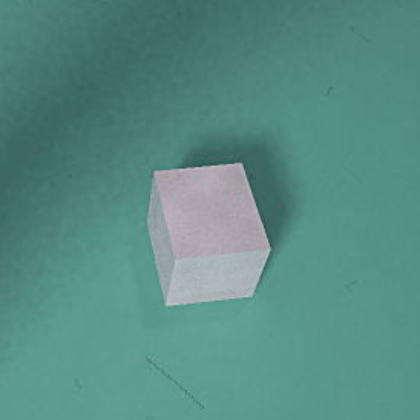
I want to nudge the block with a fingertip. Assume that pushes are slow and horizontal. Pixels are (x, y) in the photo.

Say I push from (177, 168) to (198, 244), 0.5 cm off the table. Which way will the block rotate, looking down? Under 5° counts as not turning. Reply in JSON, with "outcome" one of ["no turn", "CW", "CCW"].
{"outcome": "no turn"}
